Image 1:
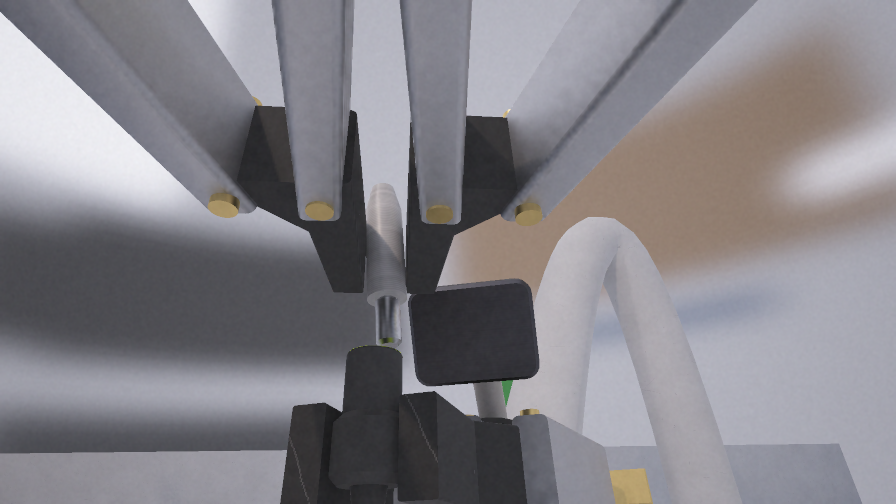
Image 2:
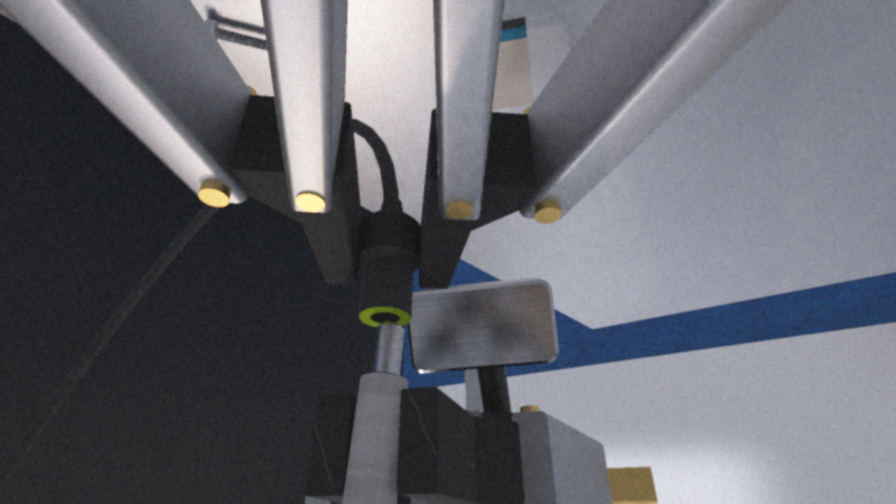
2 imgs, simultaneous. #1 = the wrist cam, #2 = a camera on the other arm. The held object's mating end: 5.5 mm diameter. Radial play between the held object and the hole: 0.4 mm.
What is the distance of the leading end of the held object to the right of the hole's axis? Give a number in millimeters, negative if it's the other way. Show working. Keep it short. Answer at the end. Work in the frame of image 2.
Tip at [391, 325], hole at [385, 317]
Gap along the axis ≈ 3.3 mm
Pushed straight in, it lands at [391, 309]
Its miss has a component of 6.4 px to the right
Scale that way ≈ 4.89 px/mm
Offset = 6.4 / 4.89 = 1.3 mm
=> 1.3
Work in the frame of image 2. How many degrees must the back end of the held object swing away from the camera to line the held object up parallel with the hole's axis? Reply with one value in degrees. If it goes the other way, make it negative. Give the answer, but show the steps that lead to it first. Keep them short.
Tip at [391, 325]
30 mm back along its center line: [371, 491]
If it were straight, that would be at [381, 491]
The difference has a component of 0.5 px further from the camera
At about 0.55 px/mm, that's 0.5 / 0.55 = 0.9 mm
Its back end leans asin(0.9 / 30) = 2° that way, so its tip points nearer to the camera
=> -2
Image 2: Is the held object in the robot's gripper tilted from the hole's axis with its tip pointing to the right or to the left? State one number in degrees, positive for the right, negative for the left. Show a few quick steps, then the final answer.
Tip at [391, 325]
30 mm back along its center line: [371, 491]
If it were straight, that would be at [381, 491]
The difference has a component of 10.8 px to the left
At about 6.0 px/mm, that's 10.8 / 6.0 = 1.8 mm
Its back end leans asin(1.8 / 30) = 3° that way, so its tip points to the right
=> 3
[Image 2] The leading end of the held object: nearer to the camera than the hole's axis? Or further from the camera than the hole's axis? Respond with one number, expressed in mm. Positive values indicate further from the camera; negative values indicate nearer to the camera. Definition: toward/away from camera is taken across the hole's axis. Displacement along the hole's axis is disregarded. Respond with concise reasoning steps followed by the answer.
Image 2: tip at [391, 325], hole at [385, 317]
Image 1: tip at [389, 346], hole at [374, 355]
Let g be the gap along the axis, d the offset away from image 2's camera, and s the offset to the right in image 2
s ≈ 1.3 mm
In image 2 it looks 1.4 mm out along the axis: 0.92 g + 0.4 d = 1.4
In image 1 it looks 2.9 mm across the axis (right is positive): -0.41 d + 0.91 s = 2.9
Solving: g = 3.3 mm, d = -4.2 mm
=> -4.2
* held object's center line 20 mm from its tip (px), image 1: [385, 264]
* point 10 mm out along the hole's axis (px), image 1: [377, 310]
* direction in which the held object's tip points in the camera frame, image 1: [0.09, 0.86, -0.50]
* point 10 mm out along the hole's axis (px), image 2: [382, 364]
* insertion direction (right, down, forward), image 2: [0.00, -0.86, 0.50]
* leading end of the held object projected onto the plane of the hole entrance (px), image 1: [388, 361]
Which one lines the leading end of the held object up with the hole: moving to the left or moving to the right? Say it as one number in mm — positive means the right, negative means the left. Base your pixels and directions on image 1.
-2.8
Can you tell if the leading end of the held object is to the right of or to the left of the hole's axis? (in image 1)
right
